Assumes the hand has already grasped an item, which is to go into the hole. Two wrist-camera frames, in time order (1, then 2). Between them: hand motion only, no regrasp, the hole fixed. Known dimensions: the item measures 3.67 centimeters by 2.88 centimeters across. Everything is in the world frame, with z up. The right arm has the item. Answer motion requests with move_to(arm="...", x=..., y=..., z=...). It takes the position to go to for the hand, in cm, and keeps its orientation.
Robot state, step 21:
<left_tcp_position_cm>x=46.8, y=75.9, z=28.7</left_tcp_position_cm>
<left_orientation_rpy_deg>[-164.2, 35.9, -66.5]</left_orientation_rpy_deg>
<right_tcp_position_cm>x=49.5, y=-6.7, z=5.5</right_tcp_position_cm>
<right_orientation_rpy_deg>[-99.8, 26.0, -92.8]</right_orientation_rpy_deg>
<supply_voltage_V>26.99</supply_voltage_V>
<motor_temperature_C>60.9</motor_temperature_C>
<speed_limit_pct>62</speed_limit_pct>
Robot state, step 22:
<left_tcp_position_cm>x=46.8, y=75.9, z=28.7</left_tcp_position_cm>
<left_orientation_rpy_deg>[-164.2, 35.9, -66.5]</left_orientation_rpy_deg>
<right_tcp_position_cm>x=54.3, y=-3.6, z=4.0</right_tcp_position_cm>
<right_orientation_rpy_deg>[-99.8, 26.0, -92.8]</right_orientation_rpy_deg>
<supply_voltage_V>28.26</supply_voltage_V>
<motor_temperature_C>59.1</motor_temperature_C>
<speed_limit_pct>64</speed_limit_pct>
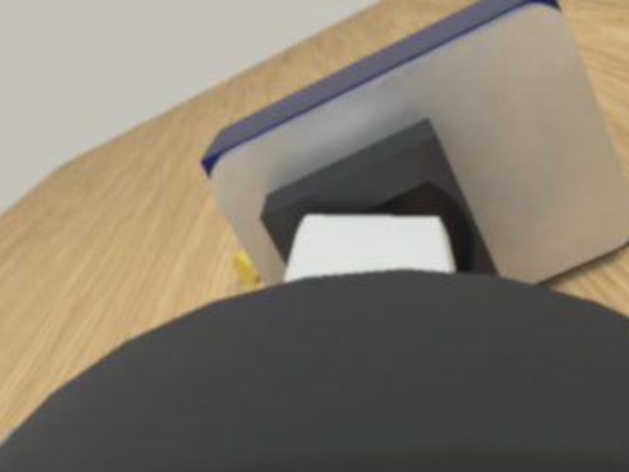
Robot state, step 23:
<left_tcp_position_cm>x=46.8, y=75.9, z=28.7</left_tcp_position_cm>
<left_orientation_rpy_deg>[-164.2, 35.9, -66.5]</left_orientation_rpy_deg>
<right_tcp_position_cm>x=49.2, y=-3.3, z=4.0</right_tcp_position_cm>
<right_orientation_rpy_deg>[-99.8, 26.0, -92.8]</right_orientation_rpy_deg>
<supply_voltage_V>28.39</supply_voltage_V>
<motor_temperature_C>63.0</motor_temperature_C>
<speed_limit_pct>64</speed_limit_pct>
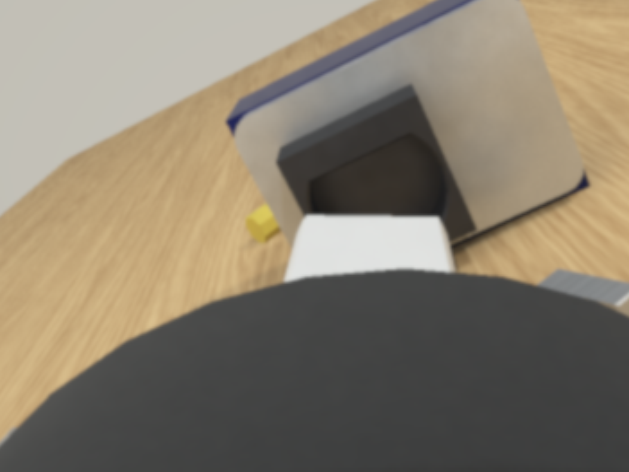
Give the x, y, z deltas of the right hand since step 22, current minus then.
x=-5.1, y=0.3, z=0.0
